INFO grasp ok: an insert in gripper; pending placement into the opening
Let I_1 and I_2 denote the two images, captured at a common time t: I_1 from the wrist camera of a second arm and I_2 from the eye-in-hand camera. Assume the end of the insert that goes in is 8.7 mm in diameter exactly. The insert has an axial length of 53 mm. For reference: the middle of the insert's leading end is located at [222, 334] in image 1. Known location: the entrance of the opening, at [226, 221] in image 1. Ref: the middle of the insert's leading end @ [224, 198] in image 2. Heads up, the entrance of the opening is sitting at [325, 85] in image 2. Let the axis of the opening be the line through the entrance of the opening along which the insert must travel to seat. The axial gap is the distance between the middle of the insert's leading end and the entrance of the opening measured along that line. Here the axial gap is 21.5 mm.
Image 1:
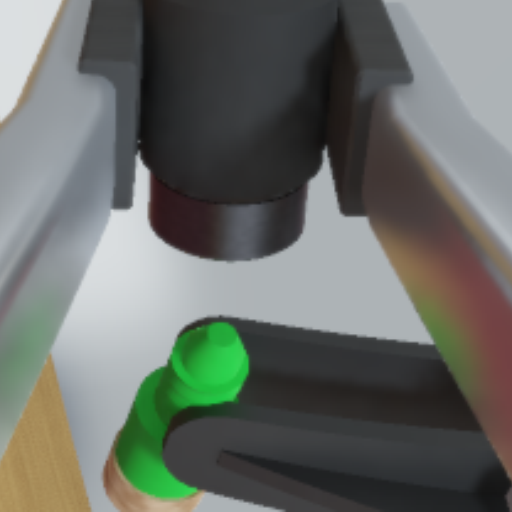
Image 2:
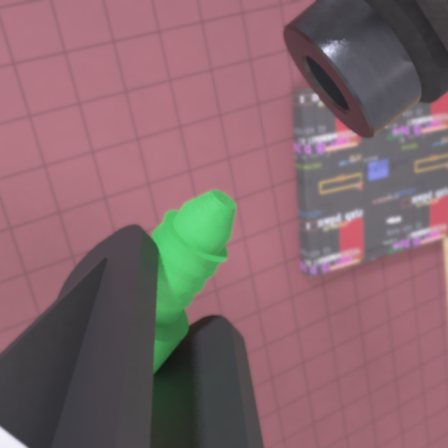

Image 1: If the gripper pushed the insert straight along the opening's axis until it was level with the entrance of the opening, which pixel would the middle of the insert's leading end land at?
[231, 207]
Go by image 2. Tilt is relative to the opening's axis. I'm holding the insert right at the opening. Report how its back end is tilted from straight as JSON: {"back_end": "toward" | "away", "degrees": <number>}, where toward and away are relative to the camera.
{"back_end": "away", "degrees": 17}
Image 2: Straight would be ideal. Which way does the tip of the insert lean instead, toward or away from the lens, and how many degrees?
Toward the lens, 17°
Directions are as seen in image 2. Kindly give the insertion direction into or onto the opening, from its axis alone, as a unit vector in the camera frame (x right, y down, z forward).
[0.78, -0.62, -0.09]
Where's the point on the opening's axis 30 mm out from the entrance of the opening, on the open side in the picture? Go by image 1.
[213, 395]
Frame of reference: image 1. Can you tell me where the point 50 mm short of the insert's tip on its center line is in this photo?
[154, 477]
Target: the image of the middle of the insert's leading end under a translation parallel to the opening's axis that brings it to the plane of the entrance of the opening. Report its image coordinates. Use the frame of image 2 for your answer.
[340, 105]
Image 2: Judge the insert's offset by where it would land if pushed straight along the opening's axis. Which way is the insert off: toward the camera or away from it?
Away from the camera, 0.7 mm.
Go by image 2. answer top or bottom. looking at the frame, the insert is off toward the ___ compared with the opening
bottom
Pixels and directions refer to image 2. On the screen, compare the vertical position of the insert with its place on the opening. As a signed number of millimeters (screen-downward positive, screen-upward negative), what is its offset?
+3.7 mm
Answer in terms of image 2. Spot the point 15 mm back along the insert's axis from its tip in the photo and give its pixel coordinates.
[170, 270]
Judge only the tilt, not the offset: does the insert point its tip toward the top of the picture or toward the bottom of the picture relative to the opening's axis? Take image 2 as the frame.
up
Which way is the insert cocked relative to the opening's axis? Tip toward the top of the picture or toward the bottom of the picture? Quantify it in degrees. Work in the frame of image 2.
up, 14 deg
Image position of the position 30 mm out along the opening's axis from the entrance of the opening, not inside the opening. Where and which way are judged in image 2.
[163, 215]
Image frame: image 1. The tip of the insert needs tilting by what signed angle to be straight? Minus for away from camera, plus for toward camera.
-19°
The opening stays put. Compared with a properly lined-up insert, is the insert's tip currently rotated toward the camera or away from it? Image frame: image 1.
The tip is rotated 19° toward the camera.
